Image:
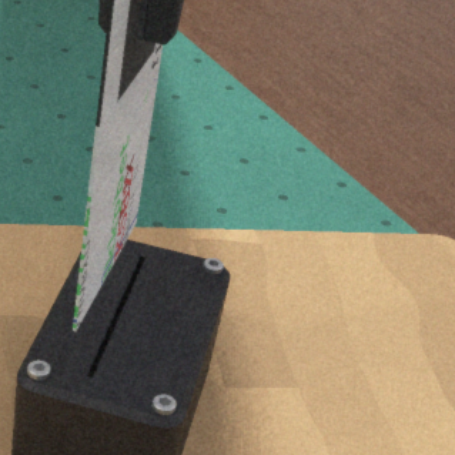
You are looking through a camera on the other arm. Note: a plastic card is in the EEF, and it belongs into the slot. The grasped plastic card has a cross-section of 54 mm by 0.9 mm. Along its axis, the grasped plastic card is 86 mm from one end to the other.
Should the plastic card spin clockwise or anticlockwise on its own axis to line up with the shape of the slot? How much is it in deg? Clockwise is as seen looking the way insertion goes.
1° anticlockwise
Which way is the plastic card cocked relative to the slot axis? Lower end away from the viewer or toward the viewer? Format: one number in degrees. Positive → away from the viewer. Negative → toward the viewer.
-3
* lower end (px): (106, 273)
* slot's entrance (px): (118, 311)
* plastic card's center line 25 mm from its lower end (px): (117, 189)
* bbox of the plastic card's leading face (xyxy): [74, 225, 134, 329]
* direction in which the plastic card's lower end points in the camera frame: [-0.07, 0.77, 0.63]
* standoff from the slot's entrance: 11.7 mm
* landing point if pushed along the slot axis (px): (101, 308)
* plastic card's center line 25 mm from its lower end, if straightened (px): (117, 191)
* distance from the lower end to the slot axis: 4.5 mm
